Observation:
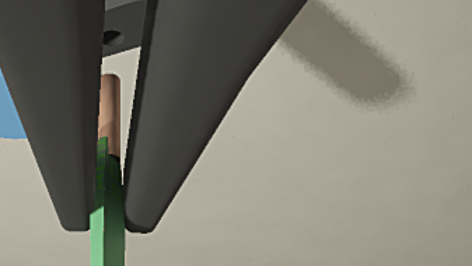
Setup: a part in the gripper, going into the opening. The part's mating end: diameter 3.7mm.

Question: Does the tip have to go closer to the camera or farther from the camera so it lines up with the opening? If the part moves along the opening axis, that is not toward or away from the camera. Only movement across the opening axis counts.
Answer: closer
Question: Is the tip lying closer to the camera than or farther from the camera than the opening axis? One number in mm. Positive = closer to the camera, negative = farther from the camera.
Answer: -4
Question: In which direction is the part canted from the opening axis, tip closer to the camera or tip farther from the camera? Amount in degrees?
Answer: 0°
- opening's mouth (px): [111, 38]
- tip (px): [109, 79]
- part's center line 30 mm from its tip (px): [107, 247]
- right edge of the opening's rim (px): [124, 38]
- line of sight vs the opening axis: 50°
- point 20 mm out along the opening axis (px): [111, 140]
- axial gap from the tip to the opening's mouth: 6 mm
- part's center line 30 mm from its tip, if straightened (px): [107, 247]
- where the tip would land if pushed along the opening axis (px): [109, 52]
